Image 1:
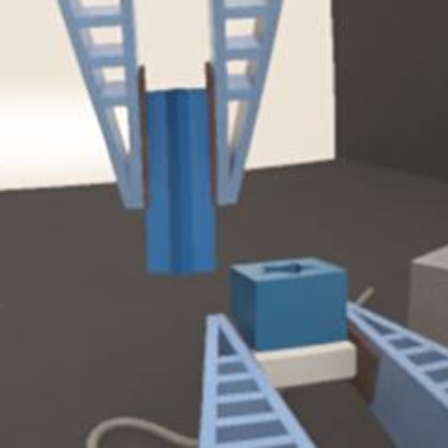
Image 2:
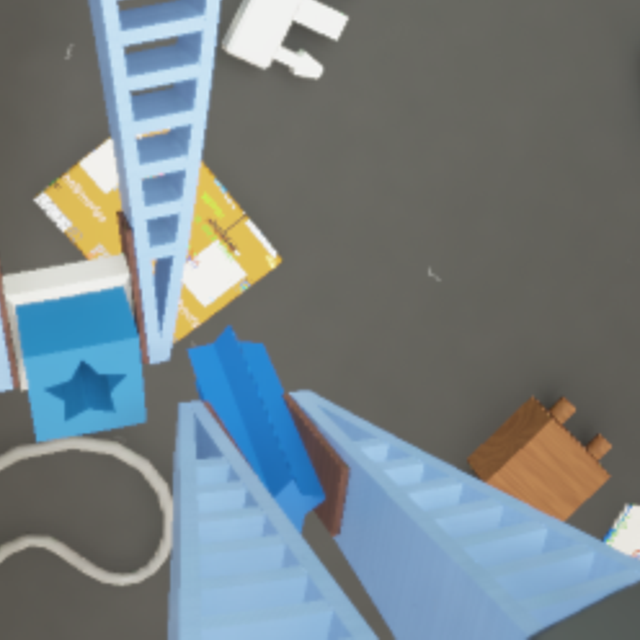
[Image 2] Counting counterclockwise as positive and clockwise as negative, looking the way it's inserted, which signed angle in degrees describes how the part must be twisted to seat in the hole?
11°
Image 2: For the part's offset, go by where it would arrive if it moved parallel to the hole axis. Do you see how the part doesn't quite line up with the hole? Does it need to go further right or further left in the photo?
It needs to go further left.
